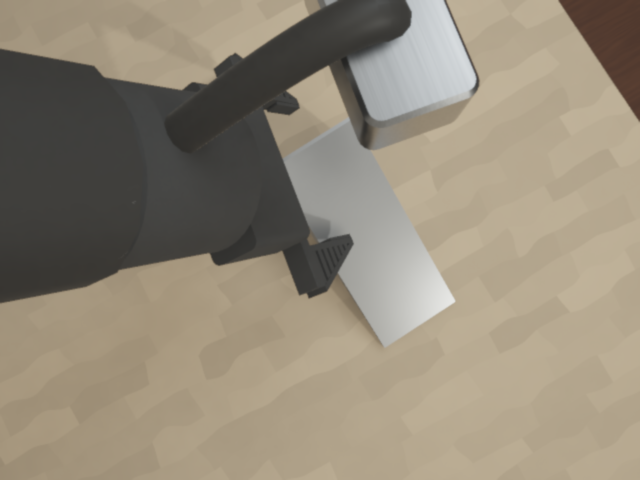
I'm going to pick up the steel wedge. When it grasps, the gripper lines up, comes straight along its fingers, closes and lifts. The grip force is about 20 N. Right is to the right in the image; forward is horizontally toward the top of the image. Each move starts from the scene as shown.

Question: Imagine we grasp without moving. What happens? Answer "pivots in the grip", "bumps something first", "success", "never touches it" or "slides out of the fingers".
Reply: slides out of the fingers

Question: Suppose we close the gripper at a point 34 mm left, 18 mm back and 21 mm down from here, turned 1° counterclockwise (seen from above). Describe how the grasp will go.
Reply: The fingers miss it, and close on air.
